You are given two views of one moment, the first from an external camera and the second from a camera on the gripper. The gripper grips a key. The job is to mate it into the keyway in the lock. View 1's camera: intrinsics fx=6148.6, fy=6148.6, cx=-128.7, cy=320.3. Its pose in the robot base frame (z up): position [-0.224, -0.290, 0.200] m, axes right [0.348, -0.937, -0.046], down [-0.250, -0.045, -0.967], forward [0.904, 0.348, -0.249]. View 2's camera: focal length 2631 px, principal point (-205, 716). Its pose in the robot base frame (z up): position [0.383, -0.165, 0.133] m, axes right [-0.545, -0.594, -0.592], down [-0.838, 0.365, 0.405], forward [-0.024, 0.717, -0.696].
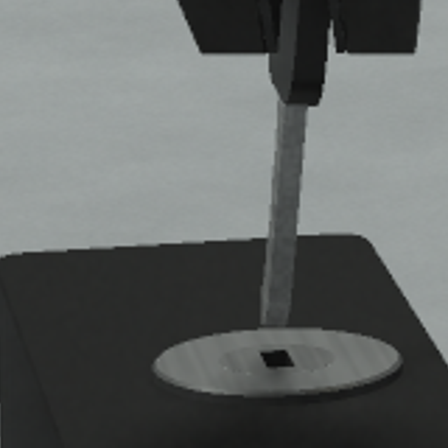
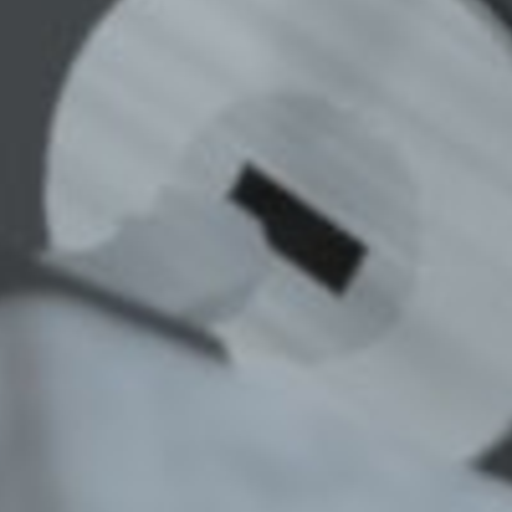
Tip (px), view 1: (273, 324)
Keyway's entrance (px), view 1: (277, 359)
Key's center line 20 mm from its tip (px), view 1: (288, 142)
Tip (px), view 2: (229, 232)
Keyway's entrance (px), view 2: (293, 229)
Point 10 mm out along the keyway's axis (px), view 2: (184, 294)
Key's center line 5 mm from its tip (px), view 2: (179, 254)
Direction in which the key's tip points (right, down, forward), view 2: [0.55, -0.33, 0.77]
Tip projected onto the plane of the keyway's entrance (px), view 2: (265, 211)
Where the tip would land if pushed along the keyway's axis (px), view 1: (274, 355)
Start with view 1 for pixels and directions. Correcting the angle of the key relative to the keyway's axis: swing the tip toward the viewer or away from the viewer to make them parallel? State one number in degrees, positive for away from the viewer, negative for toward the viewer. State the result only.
+1
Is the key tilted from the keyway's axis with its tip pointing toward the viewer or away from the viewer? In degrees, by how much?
Toward, 1°
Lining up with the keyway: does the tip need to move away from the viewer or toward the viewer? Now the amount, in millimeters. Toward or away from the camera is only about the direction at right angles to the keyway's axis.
Toward, 1.5 mm
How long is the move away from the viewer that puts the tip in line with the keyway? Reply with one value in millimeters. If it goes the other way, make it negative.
-1.5
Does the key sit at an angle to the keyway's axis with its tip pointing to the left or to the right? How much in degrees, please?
Left, 6°
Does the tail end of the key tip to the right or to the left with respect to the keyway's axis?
Right
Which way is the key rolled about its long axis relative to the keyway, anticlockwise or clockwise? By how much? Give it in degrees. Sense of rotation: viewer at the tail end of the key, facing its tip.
Clockwise, 1°
